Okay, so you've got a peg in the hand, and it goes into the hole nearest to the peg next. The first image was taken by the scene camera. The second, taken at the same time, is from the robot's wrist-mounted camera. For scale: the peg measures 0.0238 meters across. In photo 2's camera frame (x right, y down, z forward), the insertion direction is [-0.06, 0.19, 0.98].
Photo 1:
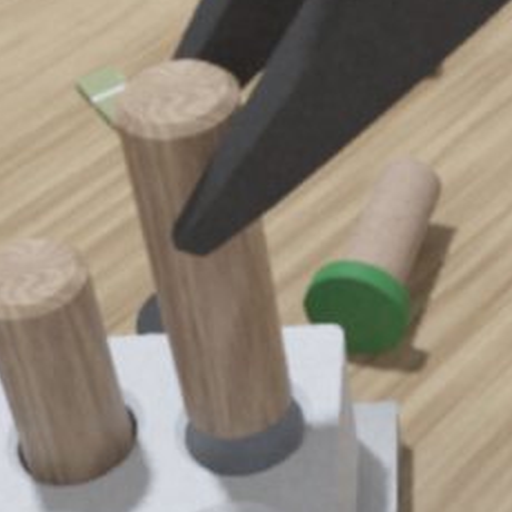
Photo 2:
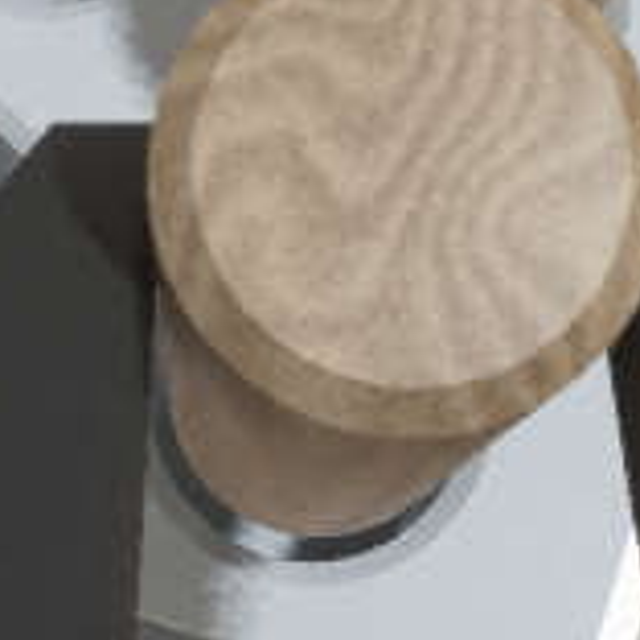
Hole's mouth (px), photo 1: [243, 422]
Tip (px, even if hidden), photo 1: [239, 402]
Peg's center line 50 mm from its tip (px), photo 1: [203, 230]
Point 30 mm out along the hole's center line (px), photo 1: [223, 325]
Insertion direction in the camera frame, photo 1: [0.07, 0.79, 0.60]
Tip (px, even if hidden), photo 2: [316, 389]
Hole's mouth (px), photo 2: [312, 398]
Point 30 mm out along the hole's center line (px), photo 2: [332, 349]
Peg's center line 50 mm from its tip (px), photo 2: [359, 290]
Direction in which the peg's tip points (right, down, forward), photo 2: [-0.06, 0.19, 0.98]
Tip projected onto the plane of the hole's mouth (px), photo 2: [312, 398]
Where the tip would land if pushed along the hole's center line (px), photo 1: [243, 422]

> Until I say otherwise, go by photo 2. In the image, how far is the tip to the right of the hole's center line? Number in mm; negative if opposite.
0.1

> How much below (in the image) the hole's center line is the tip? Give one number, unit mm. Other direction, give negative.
0.0
